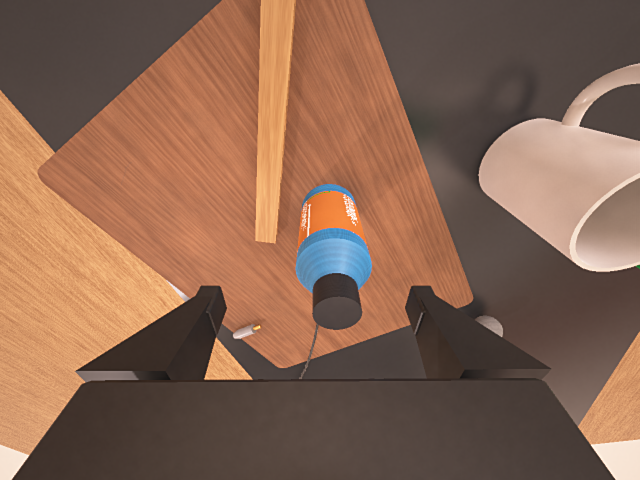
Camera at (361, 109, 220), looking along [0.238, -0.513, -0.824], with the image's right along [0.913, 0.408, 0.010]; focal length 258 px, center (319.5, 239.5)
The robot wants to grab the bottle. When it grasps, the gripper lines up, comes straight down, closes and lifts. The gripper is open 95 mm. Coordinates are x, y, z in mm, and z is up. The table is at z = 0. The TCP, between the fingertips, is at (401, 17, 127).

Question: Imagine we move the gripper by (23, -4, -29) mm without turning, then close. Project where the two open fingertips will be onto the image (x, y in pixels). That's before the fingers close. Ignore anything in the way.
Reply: (272, 277) and (420, 277)

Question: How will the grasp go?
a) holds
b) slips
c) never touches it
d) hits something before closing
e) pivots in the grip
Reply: a

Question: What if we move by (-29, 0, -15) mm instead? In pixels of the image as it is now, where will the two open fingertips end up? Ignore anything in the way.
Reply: (179, 260) and (355, 260)

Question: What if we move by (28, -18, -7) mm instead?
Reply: (268, 321) and (425, 320)

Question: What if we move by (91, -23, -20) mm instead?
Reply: (354, 333) and (486, 332)

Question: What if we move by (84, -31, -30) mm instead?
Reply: (339, 325) and (464, 325)

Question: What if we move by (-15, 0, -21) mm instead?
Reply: (208, 261) and (374, 262)

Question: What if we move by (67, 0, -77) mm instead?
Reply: (333, 250) and (448, 250)

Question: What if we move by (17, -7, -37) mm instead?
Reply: (264, 269) and (406, 269)

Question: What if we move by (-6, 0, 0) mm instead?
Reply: (212, 294) and (397, 294)
